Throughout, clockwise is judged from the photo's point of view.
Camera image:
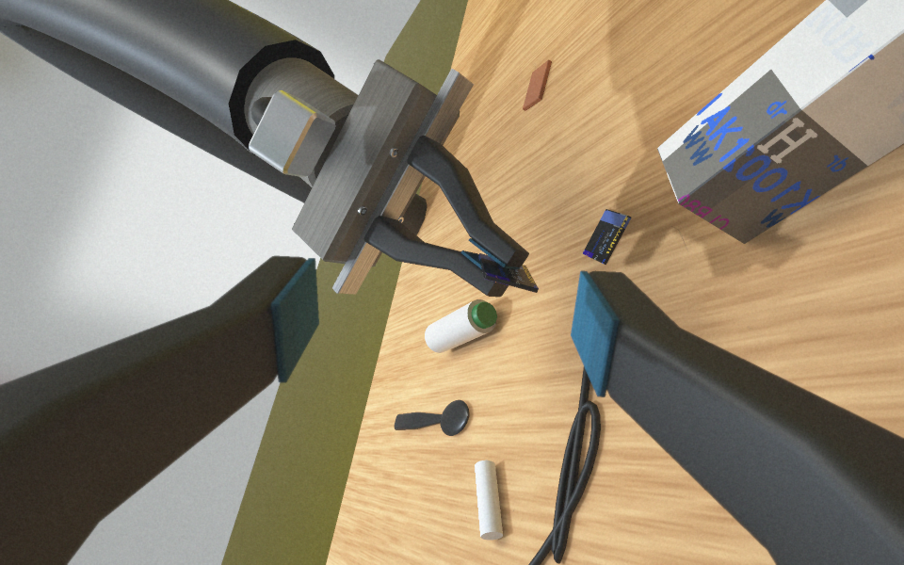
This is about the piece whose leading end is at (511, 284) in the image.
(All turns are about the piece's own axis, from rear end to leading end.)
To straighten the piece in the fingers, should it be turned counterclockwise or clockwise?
clockwise

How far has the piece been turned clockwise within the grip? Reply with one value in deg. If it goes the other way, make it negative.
-14
